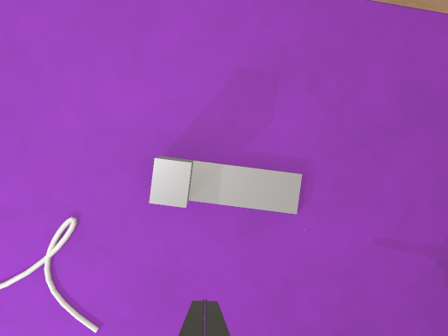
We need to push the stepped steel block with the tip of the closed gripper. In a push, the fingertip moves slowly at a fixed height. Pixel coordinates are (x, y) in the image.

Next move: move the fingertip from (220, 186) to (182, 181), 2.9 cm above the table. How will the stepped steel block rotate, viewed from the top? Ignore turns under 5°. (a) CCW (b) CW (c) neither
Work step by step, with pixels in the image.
In the image, it goes mostly left.
The center of mass is at (201, 182).
The push's line passes through the center of mass.
Pushing left, through the center of mass, slides it with almost no turn.
Answer: c
